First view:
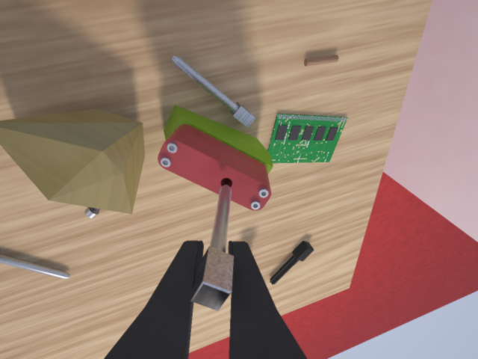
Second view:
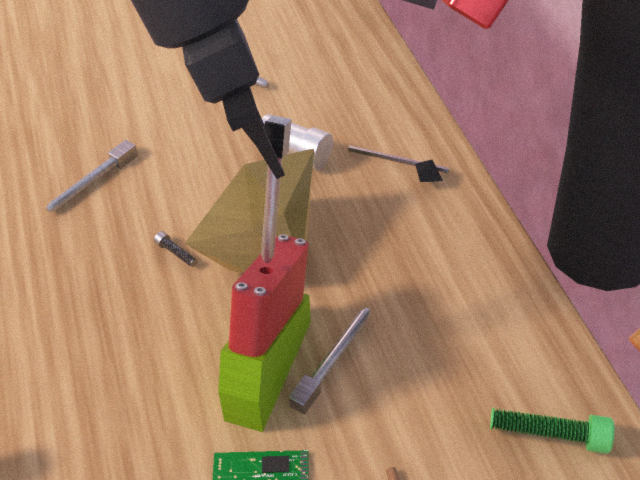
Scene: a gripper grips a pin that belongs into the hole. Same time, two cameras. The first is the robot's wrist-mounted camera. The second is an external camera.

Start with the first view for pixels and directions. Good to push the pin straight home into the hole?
Yes. It's lined up and straight, so push it straight in.
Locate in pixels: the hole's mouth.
(226, 183)
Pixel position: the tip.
(226, 187)
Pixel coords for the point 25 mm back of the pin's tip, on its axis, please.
(222, 210)
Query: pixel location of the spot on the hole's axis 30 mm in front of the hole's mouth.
(222, 210)
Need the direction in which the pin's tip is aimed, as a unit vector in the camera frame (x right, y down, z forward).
[0.02, -0.43, 0.90]
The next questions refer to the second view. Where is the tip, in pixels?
(267, 260)
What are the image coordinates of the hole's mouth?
(266, 270)
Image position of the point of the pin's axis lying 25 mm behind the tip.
(270, 217)
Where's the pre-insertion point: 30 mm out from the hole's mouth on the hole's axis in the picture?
(270, 218)
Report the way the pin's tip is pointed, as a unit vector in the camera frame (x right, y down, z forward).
[-0.10, 0.89, 0.45]
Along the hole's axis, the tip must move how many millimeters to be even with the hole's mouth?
6 mm
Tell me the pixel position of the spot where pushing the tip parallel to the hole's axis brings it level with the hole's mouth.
(266, 270)
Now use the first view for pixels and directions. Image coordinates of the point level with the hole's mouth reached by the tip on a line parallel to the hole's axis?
(226, 183)
